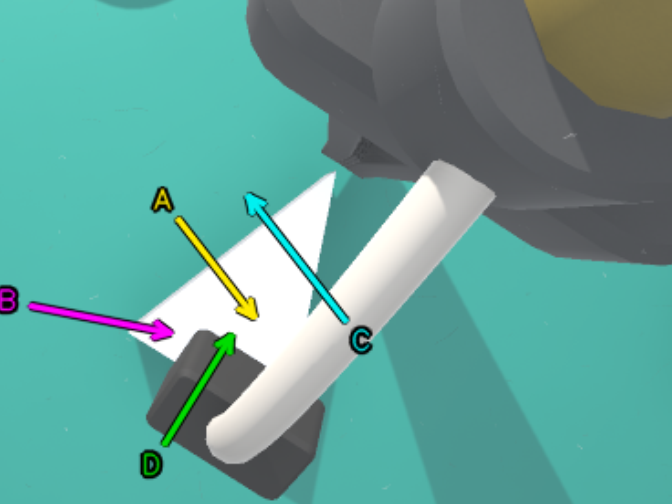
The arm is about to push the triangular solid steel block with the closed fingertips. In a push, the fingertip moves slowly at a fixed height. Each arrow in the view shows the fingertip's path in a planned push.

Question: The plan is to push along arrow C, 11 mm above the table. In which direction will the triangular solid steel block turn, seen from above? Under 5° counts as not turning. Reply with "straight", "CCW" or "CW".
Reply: CCW
